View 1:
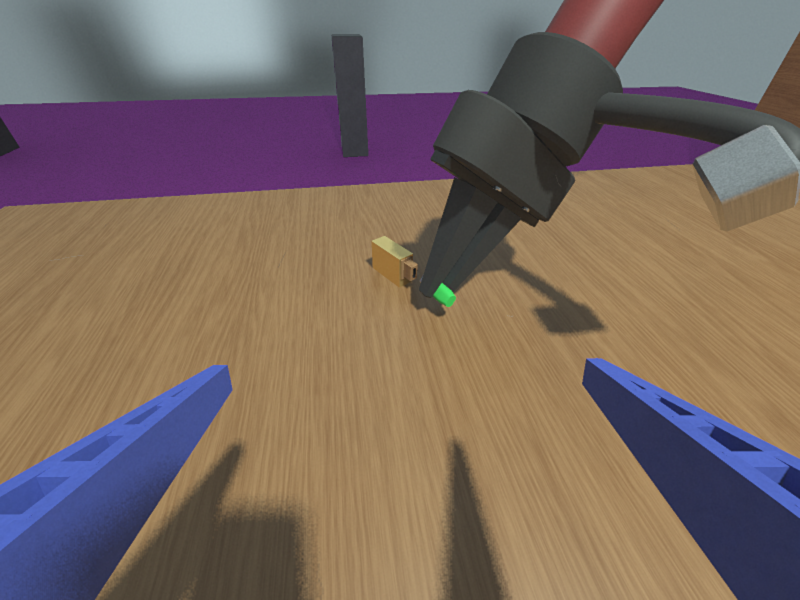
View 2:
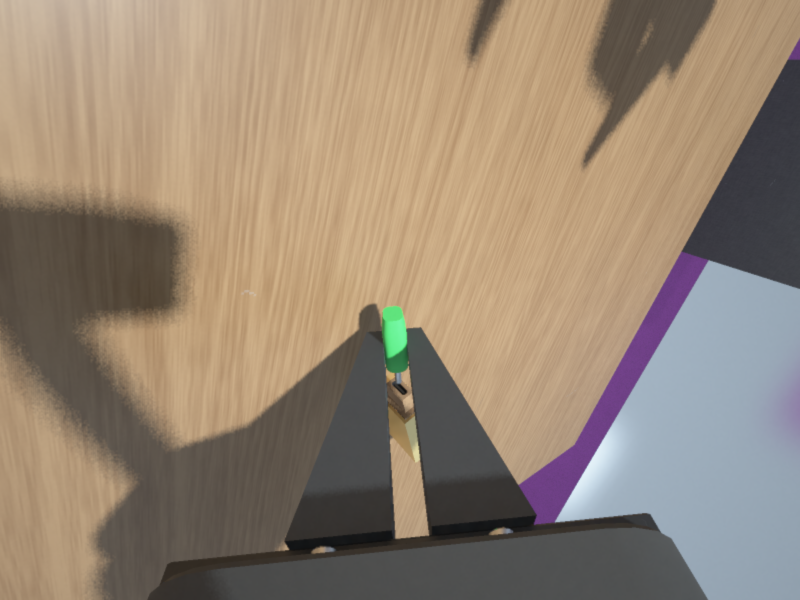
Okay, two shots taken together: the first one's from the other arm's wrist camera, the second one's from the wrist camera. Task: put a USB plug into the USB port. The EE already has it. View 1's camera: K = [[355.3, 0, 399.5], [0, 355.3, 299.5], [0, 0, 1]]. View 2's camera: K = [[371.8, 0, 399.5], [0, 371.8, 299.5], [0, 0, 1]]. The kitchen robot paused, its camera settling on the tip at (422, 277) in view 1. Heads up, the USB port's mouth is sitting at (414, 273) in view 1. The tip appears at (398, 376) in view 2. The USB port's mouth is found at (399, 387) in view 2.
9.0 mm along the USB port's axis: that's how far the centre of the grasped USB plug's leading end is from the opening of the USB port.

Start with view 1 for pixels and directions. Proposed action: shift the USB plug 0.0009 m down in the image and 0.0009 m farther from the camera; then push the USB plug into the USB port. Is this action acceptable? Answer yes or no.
No. Tilt the USB plug's back end 5° up in the image and 5° farther from the camera, pivoting on its tip. Roll it 34° counterclockwise, as seen from its back end. Then make that move, and slide it straight in.
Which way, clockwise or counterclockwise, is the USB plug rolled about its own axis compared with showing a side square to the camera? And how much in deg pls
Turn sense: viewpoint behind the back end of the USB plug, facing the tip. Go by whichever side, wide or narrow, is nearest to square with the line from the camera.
Unclear from this view: somewhere between 7° counterclockwise and 41° counterclockwise. I'd look again from closer, or from another side.
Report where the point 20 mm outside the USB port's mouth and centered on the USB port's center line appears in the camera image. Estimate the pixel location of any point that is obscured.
(433, 286)
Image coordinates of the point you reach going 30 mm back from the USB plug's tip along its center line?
(449, 300)
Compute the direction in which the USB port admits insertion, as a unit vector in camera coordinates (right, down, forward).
[-0.63, -0.49, 0.60]
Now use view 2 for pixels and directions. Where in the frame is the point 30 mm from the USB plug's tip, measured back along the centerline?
(392, 316)
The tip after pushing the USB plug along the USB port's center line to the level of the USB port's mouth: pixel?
(401, 389)
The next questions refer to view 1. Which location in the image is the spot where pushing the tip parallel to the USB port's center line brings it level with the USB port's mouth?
(414, 271)
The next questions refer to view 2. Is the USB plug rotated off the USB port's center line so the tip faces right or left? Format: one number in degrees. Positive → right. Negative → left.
-6
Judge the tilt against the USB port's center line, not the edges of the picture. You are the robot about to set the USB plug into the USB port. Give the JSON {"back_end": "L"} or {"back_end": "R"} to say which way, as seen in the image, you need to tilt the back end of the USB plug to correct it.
{"back_end": "L"}
